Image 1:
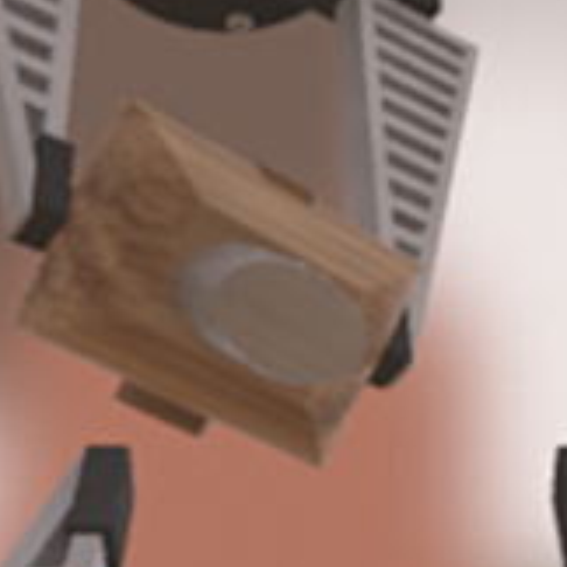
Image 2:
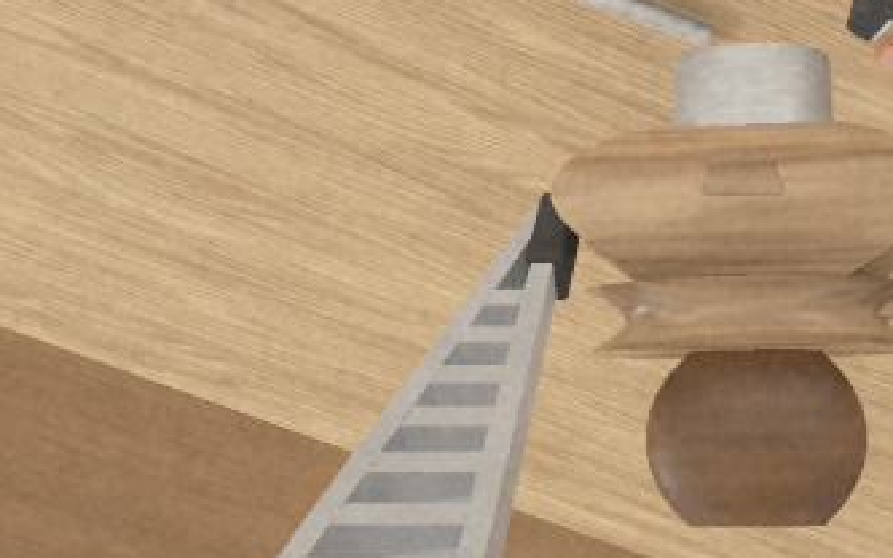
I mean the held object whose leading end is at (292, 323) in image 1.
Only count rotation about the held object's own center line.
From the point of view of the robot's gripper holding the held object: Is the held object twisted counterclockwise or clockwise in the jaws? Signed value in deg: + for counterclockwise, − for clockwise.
4.6
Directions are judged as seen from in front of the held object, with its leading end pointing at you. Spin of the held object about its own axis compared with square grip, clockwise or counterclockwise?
Clockwise
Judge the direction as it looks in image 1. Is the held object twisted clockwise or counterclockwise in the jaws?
Clockwise
